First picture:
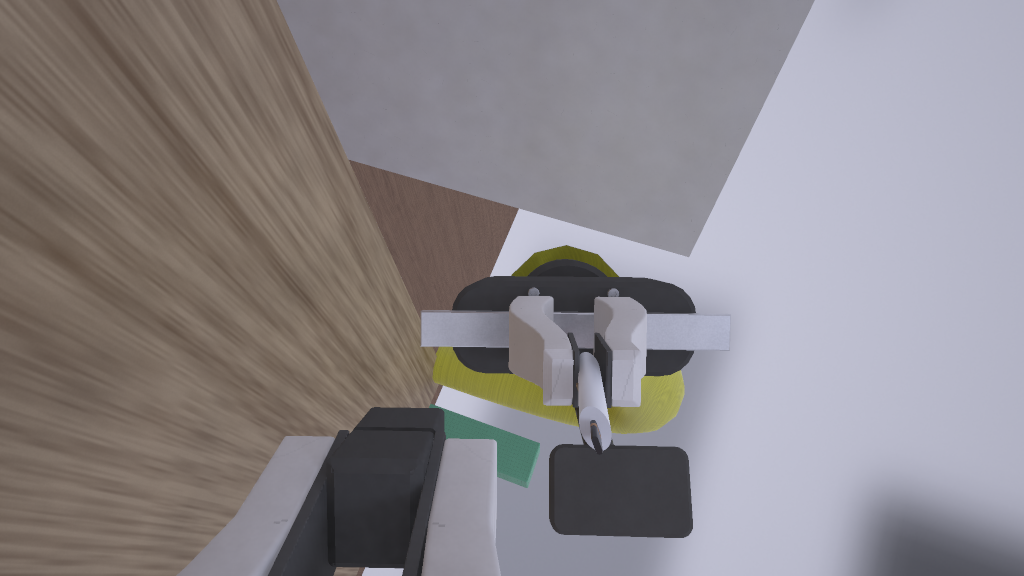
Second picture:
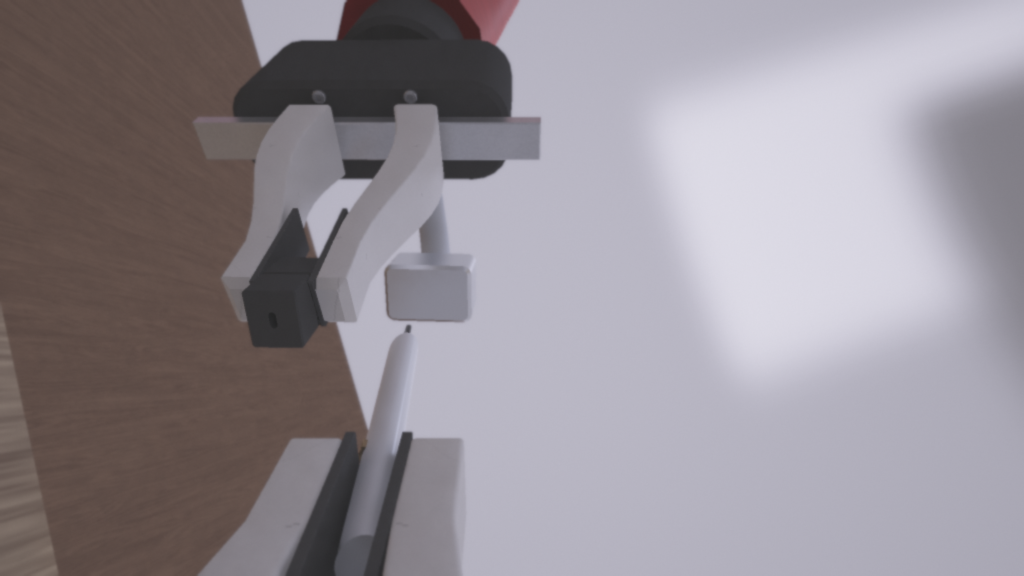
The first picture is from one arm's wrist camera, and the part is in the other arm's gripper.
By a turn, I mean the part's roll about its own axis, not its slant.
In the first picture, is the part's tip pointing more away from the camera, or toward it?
toward
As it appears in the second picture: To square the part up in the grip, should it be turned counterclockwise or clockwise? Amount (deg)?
counterclockwise, 21 degrees
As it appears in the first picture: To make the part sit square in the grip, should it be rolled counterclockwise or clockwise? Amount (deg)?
clockwise, 21 degrees
